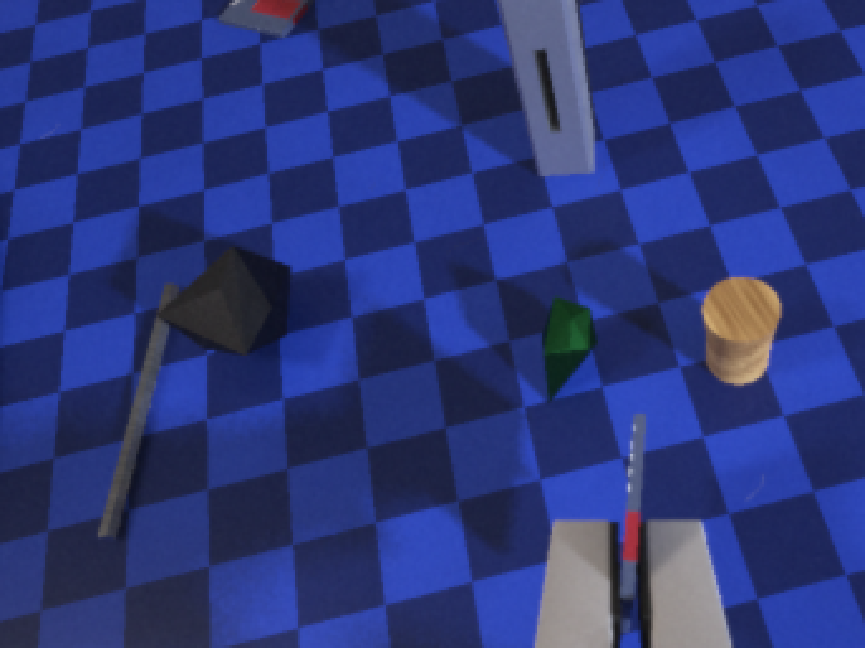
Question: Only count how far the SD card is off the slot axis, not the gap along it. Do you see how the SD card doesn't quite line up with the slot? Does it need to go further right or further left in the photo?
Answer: It needs to go further left.
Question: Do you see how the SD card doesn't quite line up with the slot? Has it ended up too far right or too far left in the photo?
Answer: It's ended up too far right.
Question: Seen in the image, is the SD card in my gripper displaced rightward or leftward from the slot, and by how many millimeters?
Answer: Rightward, 19.8 mm
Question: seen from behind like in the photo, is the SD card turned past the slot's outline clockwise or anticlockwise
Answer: clockwise
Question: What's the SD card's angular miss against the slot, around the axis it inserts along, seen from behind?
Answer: 6 degrees clockwise
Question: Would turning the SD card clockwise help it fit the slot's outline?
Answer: No.
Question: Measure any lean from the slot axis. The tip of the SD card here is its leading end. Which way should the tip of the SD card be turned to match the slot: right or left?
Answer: Left
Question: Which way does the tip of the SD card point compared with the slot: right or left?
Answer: Right
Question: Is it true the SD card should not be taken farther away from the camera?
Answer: No
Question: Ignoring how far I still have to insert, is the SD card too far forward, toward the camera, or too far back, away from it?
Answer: It's too far forward.
